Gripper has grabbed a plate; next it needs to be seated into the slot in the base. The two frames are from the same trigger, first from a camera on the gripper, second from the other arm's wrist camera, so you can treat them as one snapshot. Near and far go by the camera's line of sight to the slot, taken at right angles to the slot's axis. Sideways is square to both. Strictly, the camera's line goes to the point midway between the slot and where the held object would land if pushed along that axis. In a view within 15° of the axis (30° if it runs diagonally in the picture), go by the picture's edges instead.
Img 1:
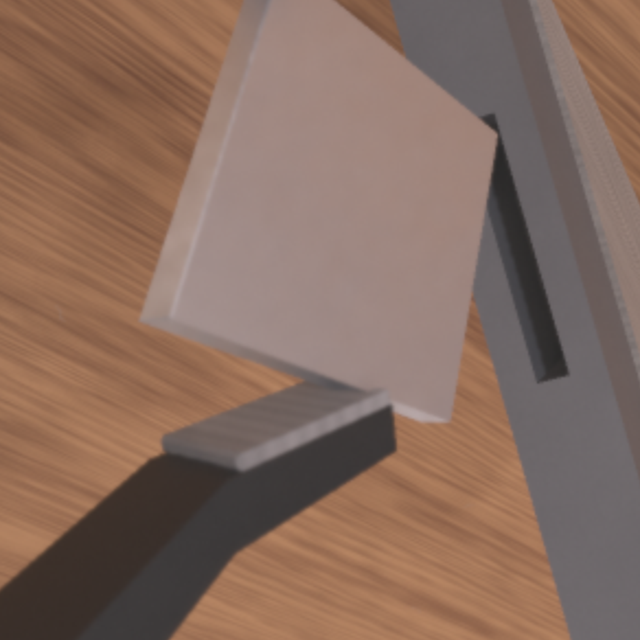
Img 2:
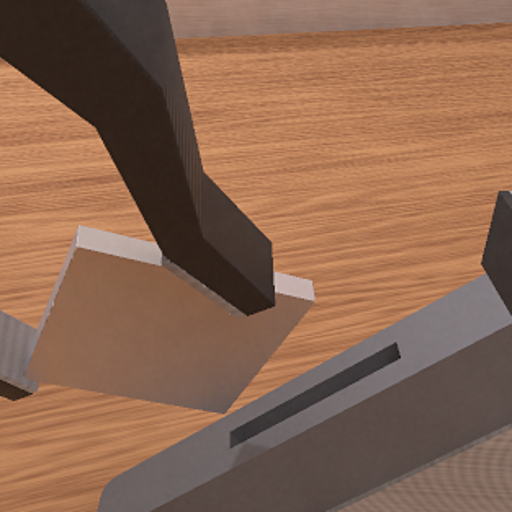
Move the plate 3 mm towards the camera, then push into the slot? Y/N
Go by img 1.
No. Swing the plate's rear end 33 deg down in the image and 9 deg towards the camera, pivoting on its leading end. Twist it 13 deg counterclockwise, as seen from its rear end. Then make that move, and guide it straight in.
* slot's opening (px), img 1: (515, 247)
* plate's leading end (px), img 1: (462, 269)
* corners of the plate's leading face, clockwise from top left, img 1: (472, 139), (498, 134), (451, 422), (421, 422)
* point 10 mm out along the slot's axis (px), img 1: (498, 254)
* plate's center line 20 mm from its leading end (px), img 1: (374, 217)
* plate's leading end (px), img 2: (265, 353)
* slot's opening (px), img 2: (310, 397)
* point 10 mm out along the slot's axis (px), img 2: (285, 368)
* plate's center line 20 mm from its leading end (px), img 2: (176, 335)
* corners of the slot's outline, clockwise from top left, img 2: (230, 431), (396, 341), (401, 358), (229, 449)
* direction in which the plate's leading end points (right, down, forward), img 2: [0.92, 0.23, 0.31]
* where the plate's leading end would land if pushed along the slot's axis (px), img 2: (313, 406)
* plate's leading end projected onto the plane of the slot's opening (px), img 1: (497, 255)
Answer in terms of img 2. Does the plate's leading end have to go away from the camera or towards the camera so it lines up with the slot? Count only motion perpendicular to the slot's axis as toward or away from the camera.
away
